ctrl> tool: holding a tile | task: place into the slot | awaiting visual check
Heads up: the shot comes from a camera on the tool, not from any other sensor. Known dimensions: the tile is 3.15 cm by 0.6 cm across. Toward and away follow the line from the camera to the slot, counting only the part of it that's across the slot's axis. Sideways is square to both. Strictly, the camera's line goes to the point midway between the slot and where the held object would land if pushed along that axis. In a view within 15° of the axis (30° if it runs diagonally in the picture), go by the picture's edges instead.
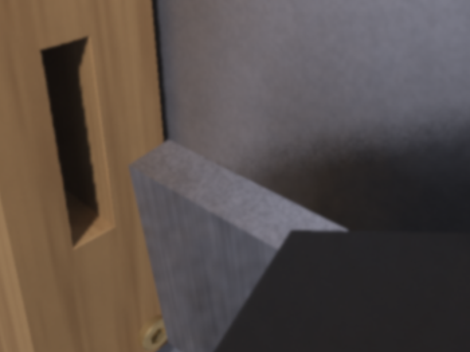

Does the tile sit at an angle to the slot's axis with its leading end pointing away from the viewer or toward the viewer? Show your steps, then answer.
If it were straight, the tile would be seen about 50° from end-on
It's seen about 53° from end-on
Its tail end leans 53 - 50 = 3° away from the viewer, so its leading end points toward the viewer
So: Toward
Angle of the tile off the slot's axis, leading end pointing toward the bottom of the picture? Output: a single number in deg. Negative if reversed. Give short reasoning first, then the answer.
Leading end at [167, 246]
10 mm back along its center line: [221, 281]
If it were straight, that would be at [217, 284]
The difference has a component of 4.7 px toward the top of the picture
At about 8.83 px/mm, that's 4.7 / 8.83 = 0.5 mm
Its tail end leans asin(0.5 / 10) = 3° that way, so its leading end points toward the bottom of the picture
So: 3
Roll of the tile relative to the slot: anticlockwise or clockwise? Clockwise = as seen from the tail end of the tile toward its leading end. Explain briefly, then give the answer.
Across its leading end, its midline runs from [149, 261] to [184, 233]
Matched to the slot, that would run from [148, 259] to [184, 234]
So it's rolled about 6° anticlockwise
So: Anticlockwise
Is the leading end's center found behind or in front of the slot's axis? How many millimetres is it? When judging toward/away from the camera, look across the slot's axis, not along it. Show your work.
Leading end at [167, 246], slot at [81, 147]
Gap along the axis ≈ 18.3 mm
Pushed straight in, it lands at [90, 190]
Its miss has a component of 34.8 px away from the viewer
Scale that way ≈ 5.36 px/mm
Offset = 34.8 / 5.36 = 6.5 mm
So: Behind, 6.5 mm
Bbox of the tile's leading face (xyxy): [127, 138, 199, 341]
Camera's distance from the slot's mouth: 9.8 cm
